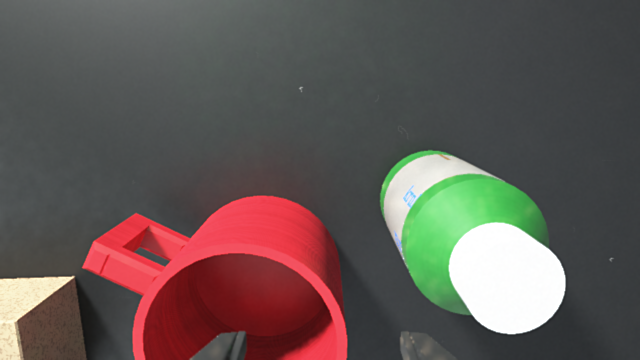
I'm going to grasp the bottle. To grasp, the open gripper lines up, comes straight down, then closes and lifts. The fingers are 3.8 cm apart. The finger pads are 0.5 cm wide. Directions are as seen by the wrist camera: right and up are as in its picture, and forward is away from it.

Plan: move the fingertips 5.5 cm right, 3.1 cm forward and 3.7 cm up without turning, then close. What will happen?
The fingers miss it, and close on air.
